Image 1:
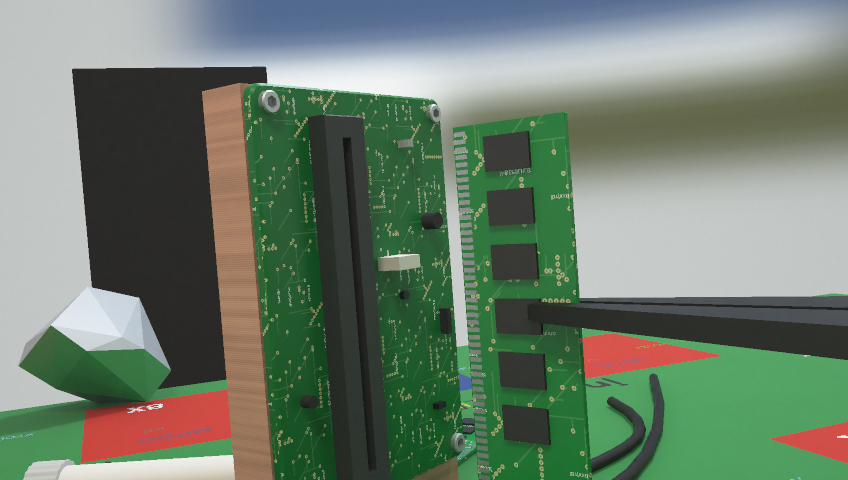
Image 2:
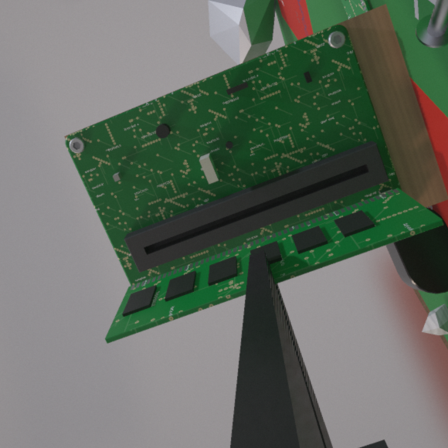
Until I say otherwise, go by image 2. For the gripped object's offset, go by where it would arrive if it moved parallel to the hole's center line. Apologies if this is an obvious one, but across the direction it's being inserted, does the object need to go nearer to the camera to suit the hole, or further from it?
further

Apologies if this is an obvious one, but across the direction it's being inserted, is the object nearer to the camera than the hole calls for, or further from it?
nearer

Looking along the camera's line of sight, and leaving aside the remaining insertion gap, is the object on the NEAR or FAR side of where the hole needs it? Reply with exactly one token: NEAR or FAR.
NEAR
